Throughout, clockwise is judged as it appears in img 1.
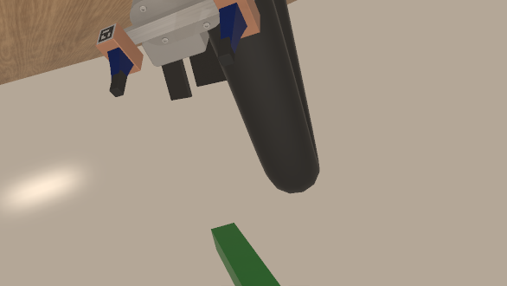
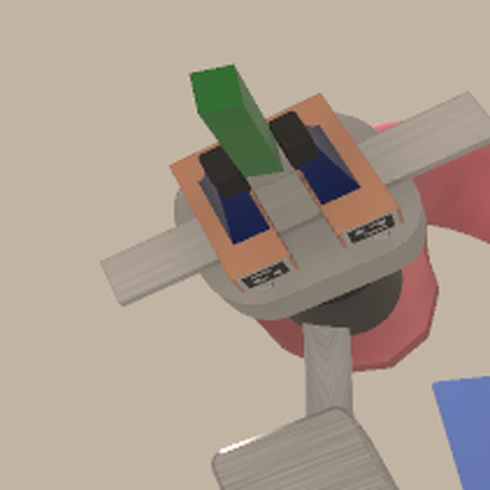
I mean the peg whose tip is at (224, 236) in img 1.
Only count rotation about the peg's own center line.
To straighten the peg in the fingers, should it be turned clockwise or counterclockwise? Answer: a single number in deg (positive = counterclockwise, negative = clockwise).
-17
